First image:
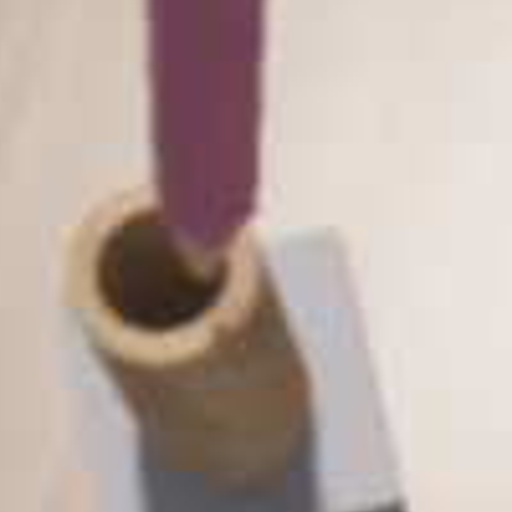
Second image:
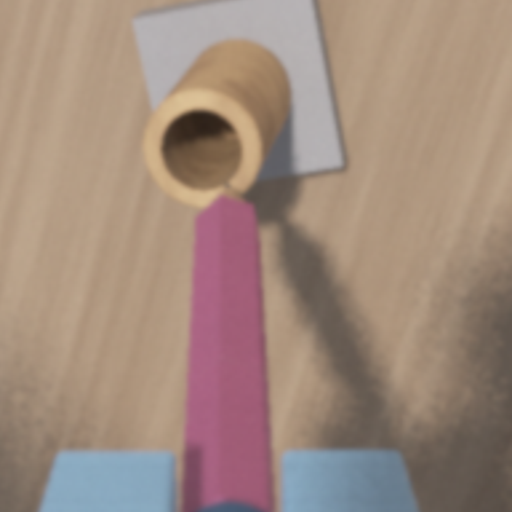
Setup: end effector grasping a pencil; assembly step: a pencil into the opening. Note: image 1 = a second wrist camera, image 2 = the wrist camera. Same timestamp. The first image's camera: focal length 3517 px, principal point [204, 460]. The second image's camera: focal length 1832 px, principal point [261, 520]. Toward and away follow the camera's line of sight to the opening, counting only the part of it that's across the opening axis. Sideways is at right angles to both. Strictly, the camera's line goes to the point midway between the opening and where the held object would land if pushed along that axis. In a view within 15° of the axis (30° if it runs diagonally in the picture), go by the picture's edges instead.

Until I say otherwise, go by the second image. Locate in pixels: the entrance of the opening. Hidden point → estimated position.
[201, 150]
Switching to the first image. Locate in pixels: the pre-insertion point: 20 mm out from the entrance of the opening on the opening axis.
[116, 175]
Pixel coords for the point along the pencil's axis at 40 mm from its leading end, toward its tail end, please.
[204, 71]
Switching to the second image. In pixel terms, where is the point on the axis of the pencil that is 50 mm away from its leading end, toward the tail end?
[228, 317]
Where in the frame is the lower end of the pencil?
[227, 186]
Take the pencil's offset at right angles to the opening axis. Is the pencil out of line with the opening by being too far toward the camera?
No
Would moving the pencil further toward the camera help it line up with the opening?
Yes
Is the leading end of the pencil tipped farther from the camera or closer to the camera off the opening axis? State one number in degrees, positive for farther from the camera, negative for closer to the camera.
+4.9
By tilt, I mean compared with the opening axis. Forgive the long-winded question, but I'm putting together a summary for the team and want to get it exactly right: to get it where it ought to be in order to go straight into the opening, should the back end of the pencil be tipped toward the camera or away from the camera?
Away
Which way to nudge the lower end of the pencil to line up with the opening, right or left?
left
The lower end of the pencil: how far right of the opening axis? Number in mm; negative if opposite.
+5.4
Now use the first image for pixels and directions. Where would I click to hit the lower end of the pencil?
[204, 283]
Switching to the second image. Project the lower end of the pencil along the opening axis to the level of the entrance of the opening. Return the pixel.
[233, 176]
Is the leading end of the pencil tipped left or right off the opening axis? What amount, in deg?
left, 7.6°
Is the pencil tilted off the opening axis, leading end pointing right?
no
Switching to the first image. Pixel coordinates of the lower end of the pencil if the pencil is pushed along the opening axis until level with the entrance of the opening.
[214, 305]
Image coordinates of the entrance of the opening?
[161, 269]
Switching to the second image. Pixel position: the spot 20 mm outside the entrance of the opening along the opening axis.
[173, 192]
